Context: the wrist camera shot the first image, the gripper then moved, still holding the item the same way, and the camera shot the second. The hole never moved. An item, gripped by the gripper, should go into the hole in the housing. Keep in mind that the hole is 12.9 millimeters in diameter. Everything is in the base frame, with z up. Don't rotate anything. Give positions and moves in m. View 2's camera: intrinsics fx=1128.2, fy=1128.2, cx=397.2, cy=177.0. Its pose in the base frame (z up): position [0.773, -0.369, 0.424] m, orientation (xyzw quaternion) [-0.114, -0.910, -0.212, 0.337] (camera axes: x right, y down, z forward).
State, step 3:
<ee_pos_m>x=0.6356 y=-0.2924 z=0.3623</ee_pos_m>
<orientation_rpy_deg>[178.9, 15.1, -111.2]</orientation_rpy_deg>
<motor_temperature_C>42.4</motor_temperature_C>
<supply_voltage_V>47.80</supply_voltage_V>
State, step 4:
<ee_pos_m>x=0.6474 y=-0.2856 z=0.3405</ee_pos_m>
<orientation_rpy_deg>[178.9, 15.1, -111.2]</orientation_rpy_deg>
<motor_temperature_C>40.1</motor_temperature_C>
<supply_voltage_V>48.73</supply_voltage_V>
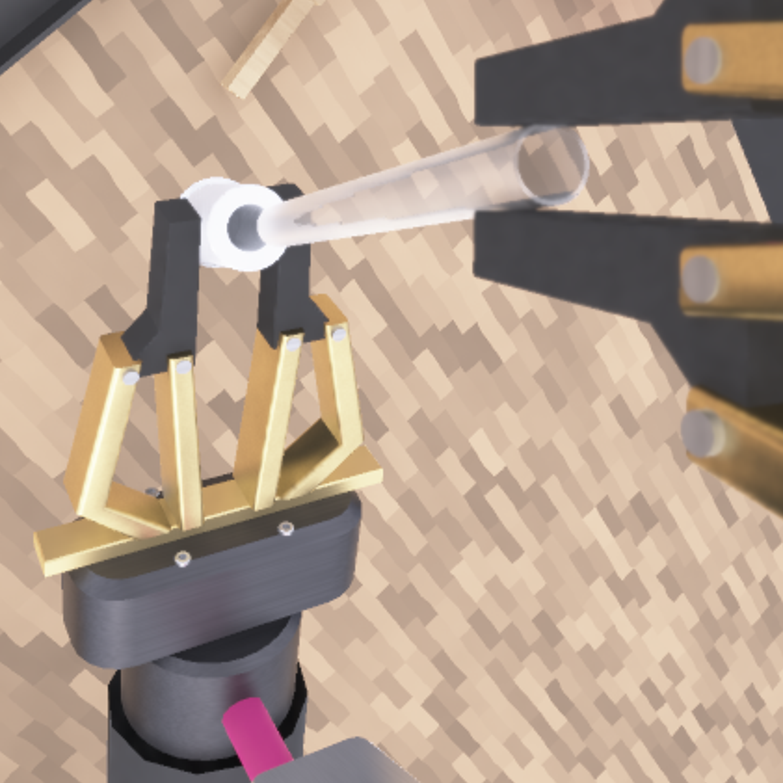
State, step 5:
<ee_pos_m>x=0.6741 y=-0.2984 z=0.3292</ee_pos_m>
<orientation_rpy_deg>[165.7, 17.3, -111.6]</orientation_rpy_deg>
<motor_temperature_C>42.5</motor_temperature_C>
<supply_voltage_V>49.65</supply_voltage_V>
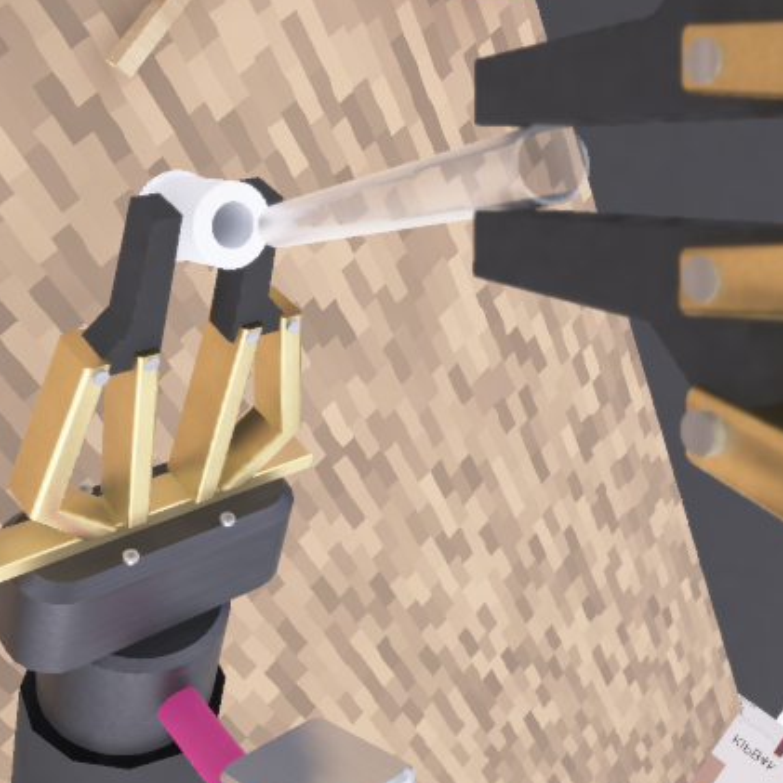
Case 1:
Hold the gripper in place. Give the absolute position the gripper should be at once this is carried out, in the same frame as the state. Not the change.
x=0.6741 y=-0.2984 z=0.3292

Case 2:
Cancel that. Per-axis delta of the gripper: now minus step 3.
x=0.0385 y=-0.0060 z=-0.0331
